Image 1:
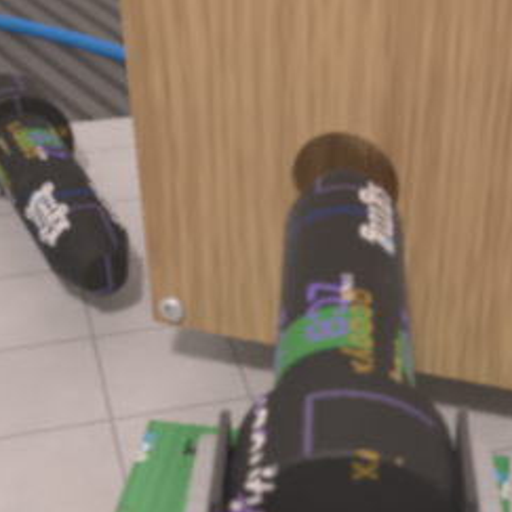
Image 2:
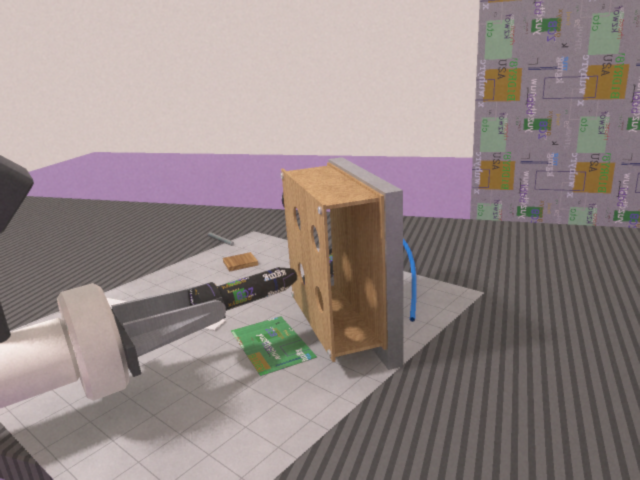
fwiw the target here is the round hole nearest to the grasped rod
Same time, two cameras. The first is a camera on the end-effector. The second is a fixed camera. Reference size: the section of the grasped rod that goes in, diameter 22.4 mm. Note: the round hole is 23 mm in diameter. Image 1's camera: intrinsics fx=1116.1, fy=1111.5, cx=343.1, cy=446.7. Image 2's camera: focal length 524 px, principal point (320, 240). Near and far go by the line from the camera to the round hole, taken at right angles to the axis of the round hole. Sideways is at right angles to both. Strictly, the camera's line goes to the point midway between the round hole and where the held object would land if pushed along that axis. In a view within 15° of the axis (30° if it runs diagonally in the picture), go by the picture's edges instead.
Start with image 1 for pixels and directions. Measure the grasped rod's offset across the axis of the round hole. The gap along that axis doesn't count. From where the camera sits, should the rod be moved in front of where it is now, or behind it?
behind

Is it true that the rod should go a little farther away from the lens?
Yes

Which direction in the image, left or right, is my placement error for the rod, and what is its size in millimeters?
Right, 1 mm

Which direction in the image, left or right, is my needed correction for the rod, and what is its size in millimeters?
Left, 1 mm

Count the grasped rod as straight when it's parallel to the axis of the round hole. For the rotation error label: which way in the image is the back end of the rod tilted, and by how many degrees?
Right, 14°

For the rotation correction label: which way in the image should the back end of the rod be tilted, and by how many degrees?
Left, 14°

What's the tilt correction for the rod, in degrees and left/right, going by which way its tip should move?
14° right
